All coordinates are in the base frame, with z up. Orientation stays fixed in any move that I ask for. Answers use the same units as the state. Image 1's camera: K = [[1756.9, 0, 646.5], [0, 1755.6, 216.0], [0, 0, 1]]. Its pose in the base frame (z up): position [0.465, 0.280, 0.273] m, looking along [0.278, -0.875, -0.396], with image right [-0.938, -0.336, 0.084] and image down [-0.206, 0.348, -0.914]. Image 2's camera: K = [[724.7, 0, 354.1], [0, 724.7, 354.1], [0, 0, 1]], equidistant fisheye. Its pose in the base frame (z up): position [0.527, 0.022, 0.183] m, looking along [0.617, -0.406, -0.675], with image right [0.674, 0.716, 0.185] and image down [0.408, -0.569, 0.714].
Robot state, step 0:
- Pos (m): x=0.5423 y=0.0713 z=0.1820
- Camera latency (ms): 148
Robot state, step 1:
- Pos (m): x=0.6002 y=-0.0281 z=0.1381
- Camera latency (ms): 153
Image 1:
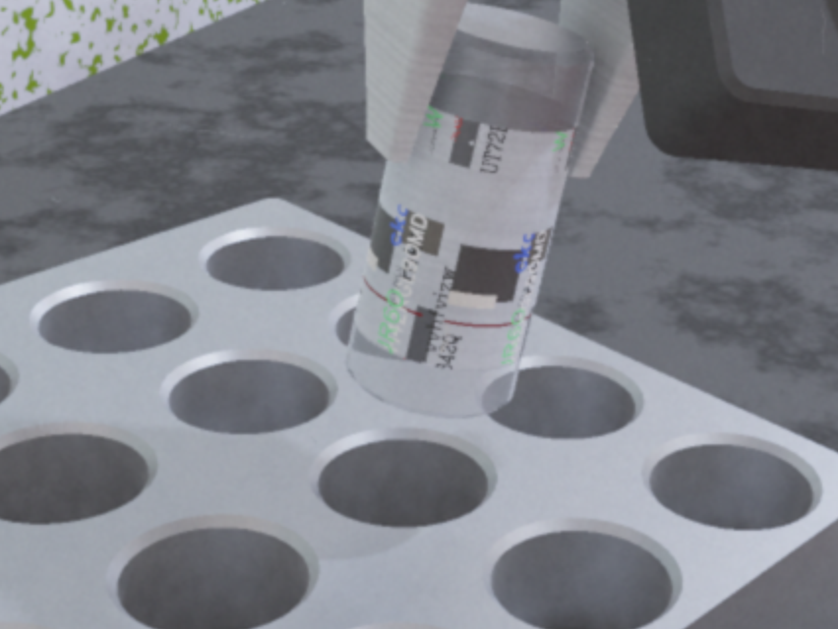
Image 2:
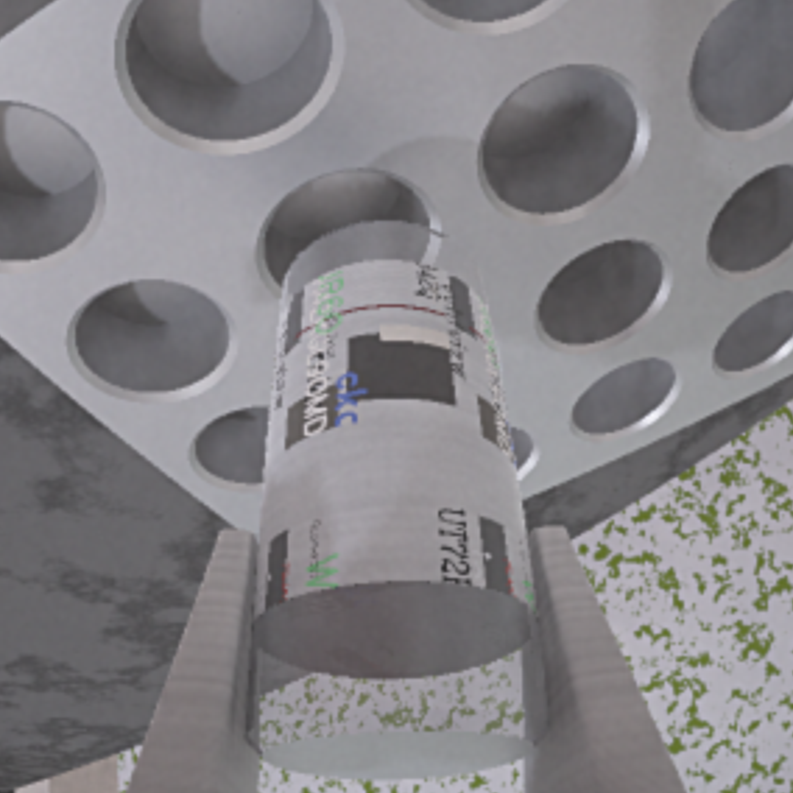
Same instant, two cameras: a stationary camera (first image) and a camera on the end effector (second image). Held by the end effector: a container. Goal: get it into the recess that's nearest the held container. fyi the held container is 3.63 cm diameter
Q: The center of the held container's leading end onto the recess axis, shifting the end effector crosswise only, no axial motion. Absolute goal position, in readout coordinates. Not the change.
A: x=0.6099 y=-0.0378 z=0.1381
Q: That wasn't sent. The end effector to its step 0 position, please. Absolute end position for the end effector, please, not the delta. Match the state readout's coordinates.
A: x=0.5423 y=0.0713 z=0.1820
